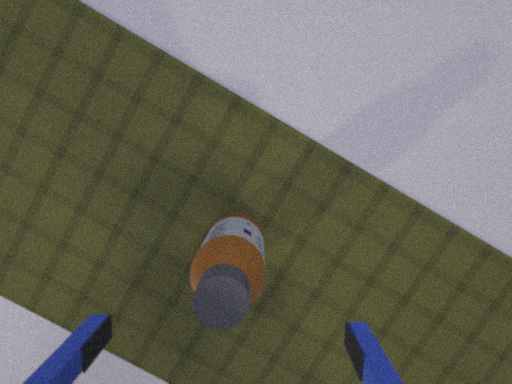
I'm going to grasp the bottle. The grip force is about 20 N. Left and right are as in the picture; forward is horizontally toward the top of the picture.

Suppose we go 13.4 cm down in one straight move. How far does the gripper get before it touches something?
About 11.2 cm
